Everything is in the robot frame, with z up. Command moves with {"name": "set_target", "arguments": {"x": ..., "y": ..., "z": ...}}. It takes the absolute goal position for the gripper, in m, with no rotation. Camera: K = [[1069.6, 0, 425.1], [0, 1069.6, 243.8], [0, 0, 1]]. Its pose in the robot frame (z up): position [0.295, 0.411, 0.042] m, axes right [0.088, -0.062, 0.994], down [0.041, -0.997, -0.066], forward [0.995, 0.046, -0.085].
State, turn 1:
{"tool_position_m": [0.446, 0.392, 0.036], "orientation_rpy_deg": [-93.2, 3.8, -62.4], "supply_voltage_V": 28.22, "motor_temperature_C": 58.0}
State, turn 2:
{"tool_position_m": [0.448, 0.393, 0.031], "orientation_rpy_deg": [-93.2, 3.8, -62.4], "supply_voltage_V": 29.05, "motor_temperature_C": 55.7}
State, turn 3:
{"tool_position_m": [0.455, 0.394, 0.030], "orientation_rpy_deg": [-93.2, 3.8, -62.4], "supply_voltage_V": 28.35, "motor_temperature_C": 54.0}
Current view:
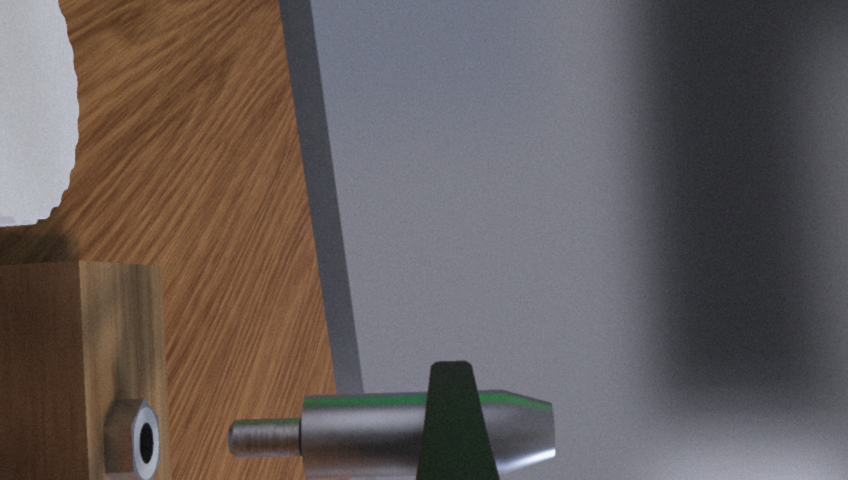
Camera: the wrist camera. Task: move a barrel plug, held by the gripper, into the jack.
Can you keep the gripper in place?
{"name": "set_target", "arguments": {"x": 0.455, "y": 0.394, "z": 0.030}}

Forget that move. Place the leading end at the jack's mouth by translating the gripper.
{"name": "set_target", "arguments": {"x": 0.455, "y": 0.394, "z": 0.018}}
